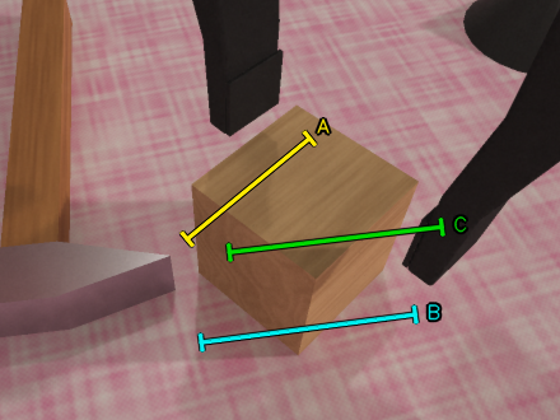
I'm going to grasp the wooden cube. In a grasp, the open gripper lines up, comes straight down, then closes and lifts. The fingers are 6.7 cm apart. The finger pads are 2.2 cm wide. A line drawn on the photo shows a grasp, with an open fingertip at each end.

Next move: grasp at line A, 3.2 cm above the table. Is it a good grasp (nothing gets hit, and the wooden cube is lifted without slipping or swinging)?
Yes.
